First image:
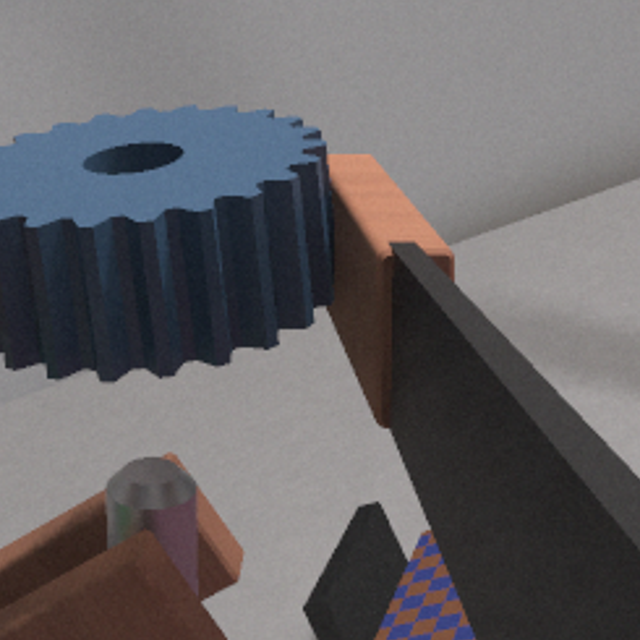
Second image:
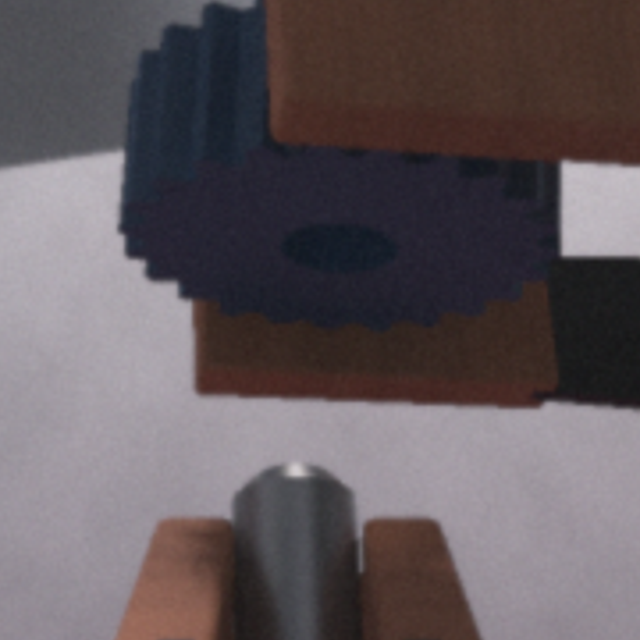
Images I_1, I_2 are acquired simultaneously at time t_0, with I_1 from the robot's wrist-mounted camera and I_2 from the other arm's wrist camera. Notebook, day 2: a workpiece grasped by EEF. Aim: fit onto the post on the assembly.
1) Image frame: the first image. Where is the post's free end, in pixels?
[151, 470]

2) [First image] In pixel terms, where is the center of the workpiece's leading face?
[151, 292]

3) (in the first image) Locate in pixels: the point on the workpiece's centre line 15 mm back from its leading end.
[134, 166]

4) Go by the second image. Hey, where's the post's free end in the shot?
[293, 479]

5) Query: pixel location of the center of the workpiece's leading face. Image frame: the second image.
[339, 248]

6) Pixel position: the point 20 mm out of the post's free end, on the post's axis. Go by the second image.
[286, 283]

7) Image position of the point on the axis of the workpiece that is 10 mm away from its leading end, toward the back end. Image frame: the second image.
[342, 156]

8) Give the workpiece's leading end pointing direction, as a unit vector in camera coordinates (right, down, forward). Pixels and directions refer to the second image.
[-0.04, 0.93, -0.36]

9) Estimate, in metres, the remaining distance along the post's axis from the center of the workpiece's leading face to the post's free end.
0.0243 m

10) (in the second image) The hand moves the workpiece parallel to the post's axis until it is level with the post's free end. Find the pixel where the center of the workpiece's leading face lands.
[351, 482]

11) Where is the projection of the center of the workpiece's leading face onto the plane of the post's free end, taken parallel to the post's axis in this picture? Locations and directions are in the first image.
[154, 493]

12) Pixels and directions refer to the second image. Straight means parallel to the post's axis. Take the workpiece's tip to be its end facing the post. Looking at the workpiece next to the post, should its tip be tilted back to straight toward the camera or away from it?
Its tip should be tilted back toward the camera.

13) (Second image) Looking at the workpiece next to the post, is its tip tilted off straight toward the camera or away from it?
Its tip is tilted off away from the camera.

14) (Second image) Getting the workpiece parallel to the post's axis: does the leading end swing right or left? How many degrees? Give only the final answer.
right, 5°

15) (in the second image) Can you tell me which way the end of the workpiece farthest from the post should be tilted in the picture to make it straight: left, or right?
Left

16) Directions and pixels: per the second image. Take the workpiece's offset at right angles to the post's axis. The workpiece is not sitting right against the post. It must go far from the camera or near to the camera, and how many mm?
Near to the camera, by 1.4 mm.

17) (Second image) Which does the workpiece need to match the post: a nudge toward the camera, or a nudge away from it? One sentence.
It needs a nudge toward the camera.
